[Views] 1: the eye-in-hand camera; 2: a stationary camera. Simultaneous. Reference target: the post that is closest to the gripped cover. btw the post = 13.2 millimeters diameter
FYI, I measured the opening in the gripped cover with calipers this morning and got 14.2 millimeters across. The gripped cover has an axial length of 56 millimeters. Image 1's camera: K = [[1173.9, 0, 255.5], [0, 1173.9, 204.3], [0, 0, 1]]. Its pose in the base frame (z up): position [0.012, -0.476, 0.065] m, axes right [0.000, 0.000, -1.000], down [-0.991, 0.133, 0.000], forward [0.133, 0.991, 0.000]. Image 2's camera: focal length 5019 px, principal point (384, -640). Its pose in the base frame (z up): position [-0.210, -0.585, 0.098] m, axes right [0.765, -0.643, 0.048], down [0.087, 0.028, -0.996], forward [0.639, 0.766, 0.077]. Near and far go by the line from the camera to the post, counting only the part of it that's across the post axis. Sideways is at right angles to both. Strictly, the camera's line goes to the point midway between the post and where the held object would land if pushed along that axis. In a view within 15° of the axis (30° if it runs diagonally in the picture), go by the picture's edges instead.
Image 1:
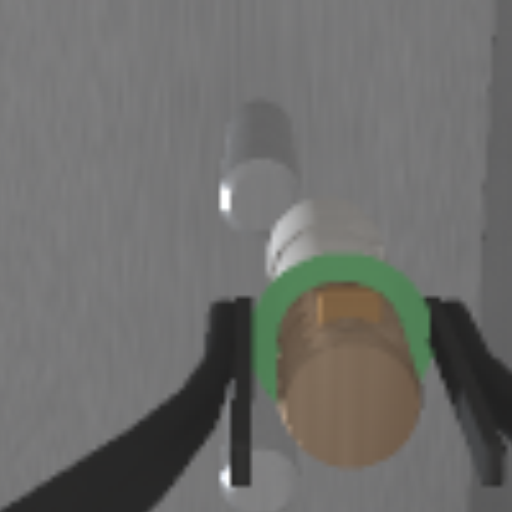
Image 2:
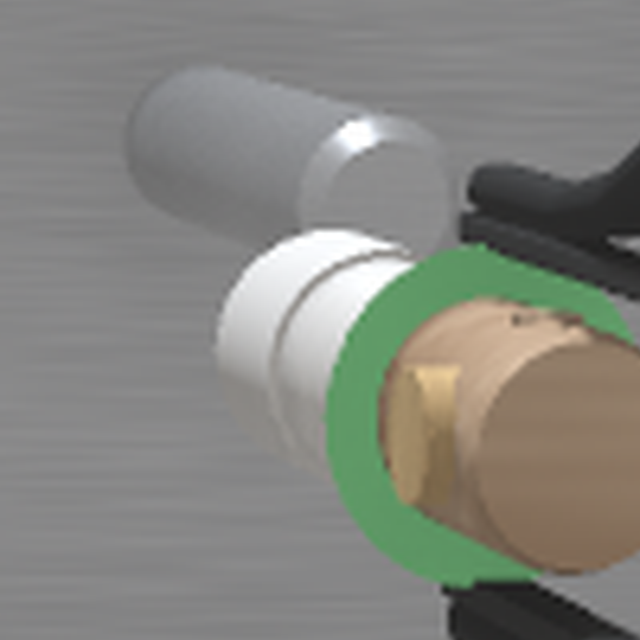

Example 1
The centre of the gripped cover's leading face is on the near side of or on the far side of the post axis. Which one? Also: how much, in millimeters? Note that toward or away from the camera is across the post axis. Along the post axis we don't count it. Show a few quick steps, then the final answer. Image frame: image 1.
Image 1: leading end at (325, 251), post at (261, 201)
Image 2: leading end at (328, 349), post at (388, 206)
Let g be the gap along the axis, d the offset away from image 1's camera, and s the offset to the right in image 1
s ≈ 9.1 mm
In image 1 it looks 7.8 mm out along the axis: 0.26 g + 0.96 d - 0.09 s = 7.8
In image 2 it looks -0.9 mm out along the axis: 0.32 g - 0.87 d + 0.37 s = -0.9
Solving: g = 6.4 mm, d = 7.3 mm
Final answer: 7.3 mm to the far side
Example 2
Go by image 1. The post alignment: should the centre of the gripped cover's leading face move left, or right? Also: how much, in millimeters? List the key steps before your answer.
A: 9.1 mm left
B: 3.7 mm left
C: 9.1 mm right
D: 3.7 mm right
Leading end at (325, 251), post at (261, 201)
Gap along the axis ≈ 6.4 mm
Pushed straight on, it lands at (323, 239)
Its miss has a component of 57.9 px right
Scale that way ≈ 6.36 px/mm
Offset = 57.9 / 6.36 = 9.1 mm
Final answer: A
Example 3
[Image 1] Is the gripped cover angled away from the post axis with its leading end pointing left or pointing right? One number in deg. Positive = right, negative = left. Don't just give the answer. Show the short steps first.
Leading end at (325, 251)
50 mm back along its center line: (348, 384)
If it were straight, that would be at (351, 384)
The difference has a component of 3.5 px left
At about 8.97 px/mm, that's 3.5 / 8.97 = 0.4 mm
Its rear end leans asin(0.4 / 50) = 0° that way
Final answer: 0
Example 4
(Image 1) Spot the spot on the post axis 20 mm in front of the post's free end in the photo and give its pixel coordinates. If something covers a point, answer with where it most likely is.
(261, 238)
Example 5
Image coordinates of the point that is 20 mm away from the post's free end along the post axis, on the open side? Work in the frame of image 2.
(472, 234)
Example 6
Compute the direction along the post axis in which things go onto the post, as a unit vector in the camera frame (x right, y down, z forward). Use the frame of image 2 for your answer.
[-0.30, 0.06, 0.95]
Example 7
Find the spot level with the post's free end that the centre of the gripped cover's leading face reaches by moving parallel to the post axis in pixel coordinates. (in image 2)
(303, 338)
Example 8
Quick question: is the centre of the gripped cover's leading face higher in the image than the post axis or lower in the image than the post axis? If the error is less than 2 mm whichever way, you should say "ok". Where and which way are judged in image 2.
Lower
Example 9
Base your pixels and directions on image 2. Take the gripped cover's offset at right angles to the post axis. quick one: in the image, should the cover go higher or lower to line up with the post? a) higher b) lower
a
